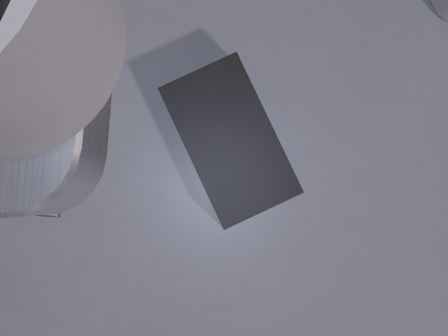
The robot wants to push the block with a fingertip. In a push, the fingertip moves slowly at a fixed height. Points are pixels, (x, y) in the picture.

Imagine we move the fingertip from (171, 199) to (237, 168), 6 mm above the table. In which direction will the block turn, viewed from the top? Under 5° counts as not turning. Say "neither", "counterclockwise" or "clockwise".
counterclockwise
